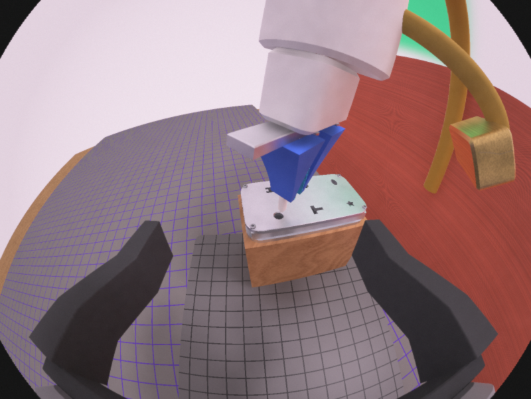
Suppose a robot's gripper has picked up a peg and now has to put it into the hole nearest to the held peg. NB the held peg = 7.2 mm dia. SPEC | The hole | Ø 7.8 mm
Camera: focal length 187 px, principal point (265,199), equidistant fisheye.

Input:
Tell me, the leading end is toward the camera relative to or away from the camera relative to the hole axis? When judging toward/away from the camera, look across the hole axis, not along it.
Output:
Away
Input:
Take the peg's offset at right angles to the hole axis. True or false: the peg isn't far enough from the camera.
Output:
False
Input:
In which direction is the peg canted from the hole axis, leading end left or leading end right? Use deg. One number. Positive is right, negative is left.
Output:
-2.9
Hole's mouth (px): (278,215)
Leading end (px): (281,211)
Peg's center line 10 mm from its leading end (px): (282,202)
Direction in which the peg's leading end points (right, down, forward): [-0.04, 0.76, 0.65]
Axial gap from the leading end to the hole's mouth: 1.3 mm
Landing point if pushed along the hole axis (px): (281,212)
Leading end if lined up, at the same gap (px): (278,214)
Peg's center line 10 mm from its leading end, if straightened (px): (282,202)
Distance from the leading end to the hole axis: 4.1 mm
